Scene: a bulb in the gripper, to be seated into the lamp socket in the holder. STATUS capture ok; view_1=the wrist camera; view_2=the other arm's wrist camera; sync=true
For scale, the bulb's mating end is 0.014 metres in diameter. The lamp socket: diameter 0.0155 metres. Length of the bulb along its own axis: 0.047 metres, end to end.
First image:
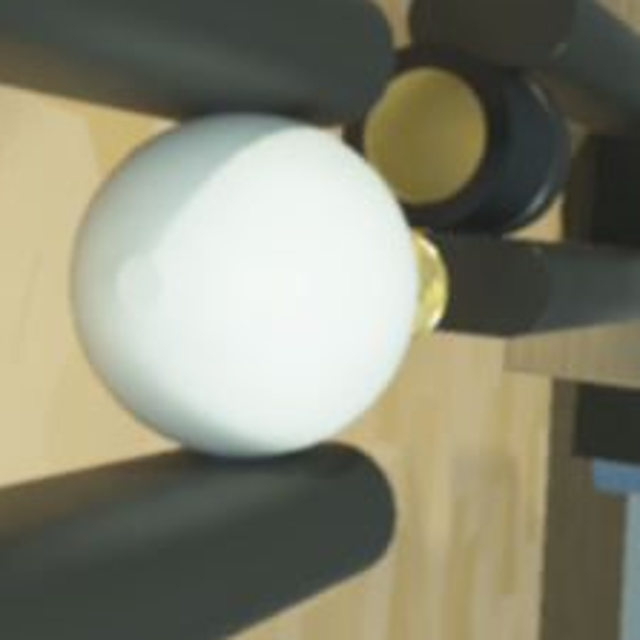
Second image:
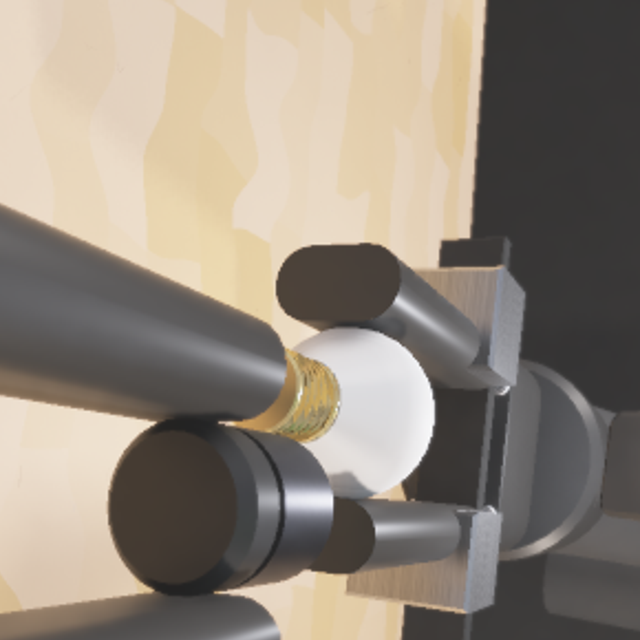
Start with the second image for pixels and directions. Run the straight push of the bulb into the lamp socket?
No. Tilt the bulb's tail end 2 degrees away from the camera, pivoting on its leading end. Move the bulb 17.4 mm down in the image and 4.4 mm towards the camera. Then guide it straight in.

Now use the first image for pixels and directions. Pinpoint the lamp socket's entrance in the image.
[423, 136]

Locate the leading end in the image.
[395, 287]

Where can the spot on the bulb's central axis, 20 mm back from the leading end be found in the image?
[312, 286]

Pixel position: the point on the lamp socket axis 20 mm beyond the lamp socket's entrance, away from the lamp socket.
[337, 113]

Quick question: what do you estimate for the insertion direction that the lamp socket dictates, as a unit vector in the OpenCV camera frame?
[0.44, -0.05, 0.90]

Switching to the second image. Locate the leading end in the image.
[259, 388]

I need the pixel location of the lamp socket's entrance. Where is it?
[264, 508]

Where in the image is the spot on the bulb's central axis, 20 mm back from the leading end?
[318, 405]

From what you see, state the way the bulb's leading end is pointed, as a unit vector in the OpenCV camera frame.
[-0.45, -0.01, -0.89]

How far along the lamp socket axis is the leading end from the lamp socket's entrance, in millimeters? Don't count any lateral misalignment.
1.0 mm

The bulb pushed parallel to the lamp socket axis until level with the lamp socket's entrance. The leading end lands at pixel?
[255, 387]

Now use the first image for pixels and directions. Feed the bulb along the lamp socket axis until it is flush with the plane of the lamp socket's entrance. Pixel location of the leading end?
[398, 287]
